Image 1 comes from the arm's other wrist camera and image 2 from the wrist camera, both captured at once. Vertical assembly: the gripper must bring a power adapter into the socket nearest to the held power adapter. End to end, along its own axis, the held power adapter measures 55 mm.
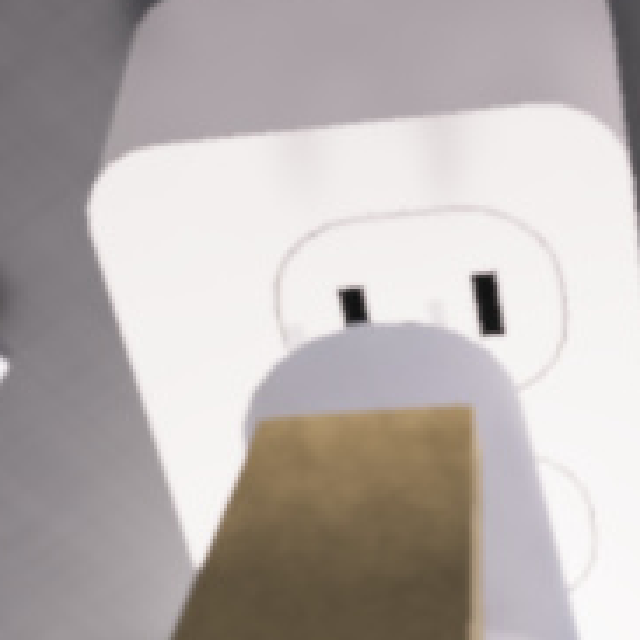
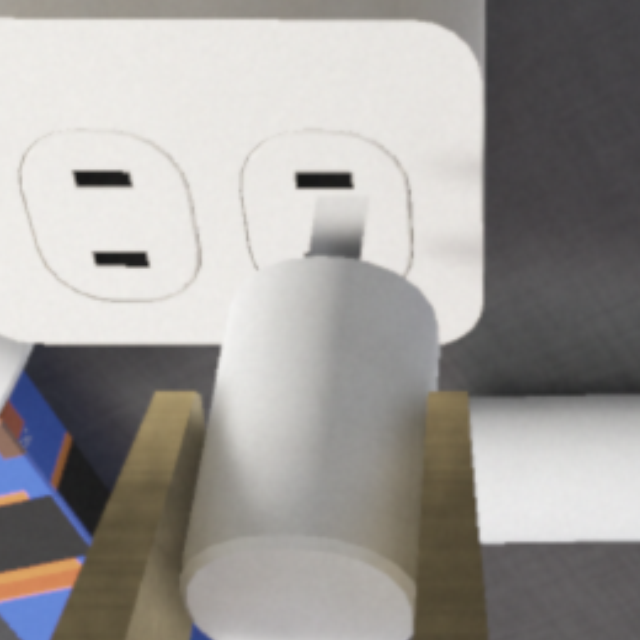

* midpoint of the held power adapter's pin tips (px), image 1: [370, 338]
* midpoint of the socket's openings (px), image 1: [422, 312]
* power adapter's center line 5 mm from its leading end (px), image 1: [375, 369]
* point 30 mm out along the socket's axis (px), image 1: [417, 505]
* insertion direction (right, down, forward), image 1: [-0.07, -0.67, 0.74]
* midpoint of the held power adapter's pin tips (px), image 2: [347, 237]
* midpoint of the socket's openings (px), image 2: [328, 221]
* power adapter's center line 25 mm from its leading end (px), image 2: [328, 387]
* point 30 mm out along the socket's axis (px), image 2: [305, 372]
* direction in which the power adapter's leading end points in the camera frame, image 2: [0.03, -0.80, 0.60]
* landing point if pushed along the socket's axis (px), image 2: [353, 195]
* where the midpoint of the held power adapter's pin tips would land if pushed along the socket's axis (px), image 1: [373, 285]
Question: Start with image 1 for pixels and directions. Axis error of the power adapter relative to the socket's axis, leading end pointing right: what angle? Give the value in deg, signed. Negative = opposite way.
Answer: -7
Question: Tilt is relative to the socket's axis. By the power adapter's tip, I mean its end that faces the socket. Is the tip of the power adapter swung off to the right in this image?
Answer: No.
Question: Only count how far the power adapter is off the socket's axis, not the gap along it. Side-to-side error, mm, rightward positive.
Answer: -4.8 mm
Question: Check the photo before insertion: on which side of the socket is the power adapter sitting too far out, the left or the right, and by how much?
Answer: The left, 4.8 mm
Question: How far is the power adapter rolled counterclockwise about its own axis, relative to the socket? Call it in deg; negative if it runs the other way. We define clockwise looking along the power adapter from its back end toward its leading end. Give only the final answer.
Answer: 0
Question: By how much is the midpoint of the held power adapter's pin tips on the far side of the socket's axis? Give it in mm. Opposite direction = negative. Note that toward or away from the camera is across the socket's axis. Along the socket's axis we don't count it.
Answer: -2.7
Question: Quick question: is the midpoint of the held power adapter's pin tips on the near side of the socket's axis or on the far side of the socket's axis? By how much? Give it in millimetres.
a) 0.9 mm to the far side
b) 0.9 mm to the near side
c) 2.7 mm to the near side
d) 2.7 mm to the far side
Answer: c
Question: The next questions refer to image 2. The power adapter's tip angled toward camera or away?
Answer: toward
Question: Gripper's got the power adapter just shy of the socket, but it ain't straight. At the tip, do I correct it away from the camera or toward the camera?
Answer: Away
